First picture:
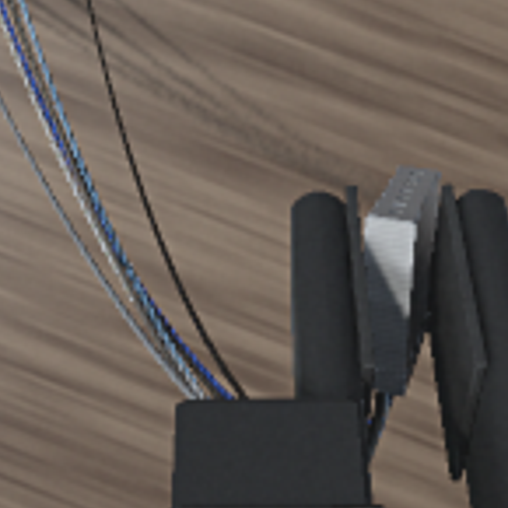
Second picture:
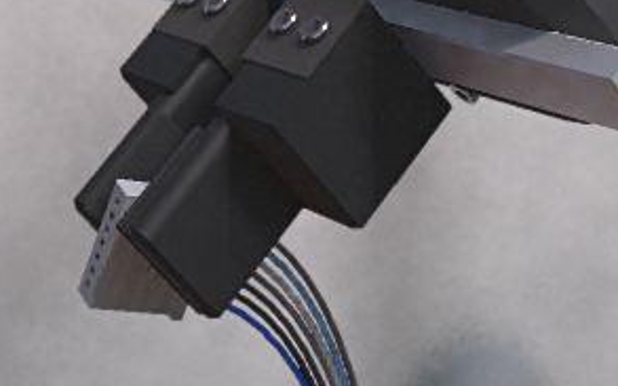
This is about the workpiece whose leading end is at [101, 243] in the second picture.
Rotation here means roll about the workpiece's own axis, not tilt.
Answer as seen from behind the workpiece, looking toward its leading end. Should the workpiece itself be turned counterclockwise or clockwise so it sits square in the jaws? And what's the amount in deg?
17.0 degrees clockwise
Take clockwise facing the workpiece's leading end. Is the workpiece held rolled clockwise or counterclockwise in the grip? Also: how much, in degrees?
17.0 degrees clockwise
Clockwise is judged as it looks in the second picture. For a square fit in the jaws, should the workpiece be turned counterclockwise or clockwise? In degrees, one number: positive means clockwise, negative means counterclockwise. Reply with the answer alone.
-17.0
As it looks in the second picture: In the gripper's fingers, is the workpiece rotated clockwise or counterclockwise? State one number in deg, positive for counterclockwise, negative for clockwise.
-17.0
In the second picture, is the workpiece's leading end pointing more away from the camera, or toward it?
Toward
